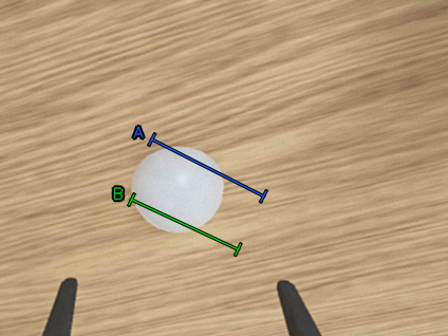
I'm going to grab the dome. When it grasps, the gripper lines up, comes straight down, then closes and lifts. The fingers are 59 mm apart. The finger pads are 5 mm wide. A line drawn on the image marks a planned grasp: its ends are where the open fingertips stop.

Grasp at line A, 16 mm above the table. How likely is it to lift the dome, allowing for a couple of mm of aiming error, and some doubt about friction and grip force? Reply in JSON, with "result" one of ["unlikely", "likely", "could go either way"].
{"result": "unlikely"}
